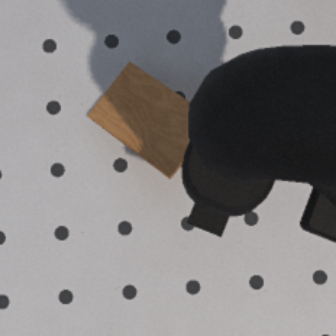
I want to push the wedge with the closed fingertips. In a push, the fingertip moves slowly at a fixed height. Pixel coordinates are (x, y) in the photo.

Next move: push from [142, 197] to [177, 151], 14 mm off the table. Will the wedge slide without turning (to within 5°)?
No.
